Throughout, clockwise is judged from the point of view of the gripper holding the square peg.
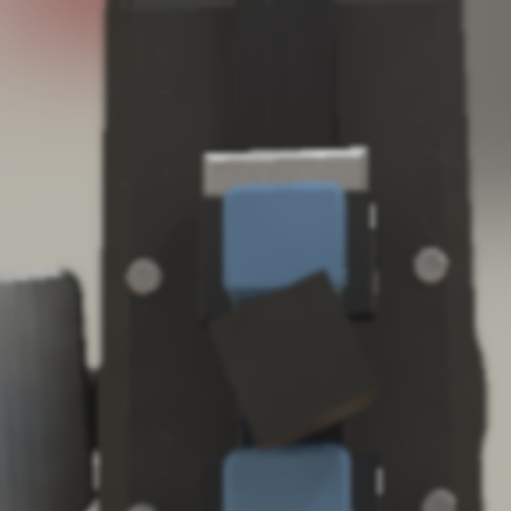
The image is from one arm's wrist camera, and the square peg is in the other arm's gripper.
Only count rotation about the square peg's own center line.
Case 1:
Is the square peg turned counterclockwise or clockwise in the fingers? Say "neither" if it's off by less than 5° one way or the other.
clockwise
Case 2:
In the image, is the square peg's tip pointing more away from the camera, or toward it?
toward
